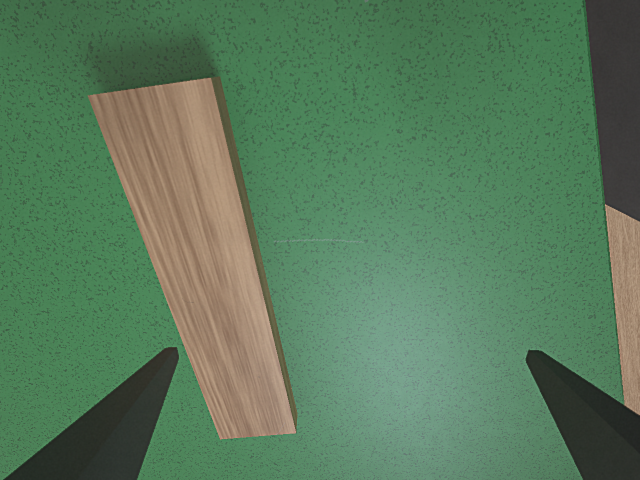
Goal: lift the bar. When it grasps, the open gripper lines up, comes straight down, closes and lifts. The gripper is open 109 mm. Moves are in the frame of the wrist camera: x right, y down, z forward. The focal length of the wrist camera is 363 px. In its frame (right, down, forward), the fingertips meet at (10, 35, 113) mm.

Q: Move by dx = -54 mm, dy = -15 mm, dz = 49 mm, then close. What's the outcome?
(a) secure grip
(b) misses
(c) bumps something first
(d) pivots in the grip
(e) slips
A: a

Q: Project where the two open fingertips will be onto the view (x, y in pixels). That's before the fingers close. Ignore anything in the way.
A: (100, 284) and (343, 286)

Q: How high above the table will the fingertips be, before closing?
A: 7 mm

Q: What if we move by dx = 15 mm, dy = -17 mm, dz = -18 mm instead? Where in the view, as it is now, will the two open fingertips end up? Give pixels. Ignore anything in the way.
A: (207, 308) and (619, 310)

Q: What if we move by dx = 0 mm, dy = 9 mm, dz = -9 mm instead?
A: (165, 392) and (545, 395)
